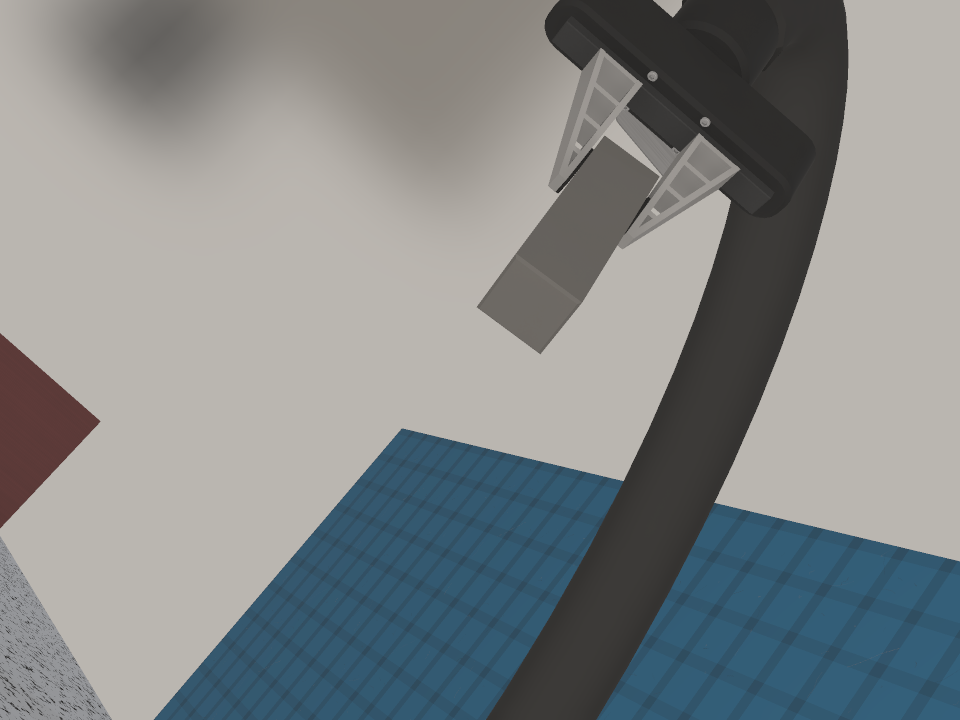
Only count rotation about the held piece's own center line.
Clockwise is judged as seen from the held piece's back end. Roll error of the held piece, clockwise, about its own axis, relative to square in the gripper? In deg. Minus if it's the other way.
5
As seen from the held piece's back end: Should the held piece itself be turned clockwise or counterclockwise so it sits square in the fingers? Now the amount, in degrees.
counterclockwise, 5 deg
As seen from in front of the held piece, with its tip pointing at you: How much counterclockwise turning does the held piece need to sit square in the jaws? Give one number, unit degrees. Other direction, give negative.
-5
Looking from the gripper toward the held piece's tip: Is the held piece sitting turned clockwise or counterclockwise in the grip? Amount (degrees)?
clockwise, 5 deg
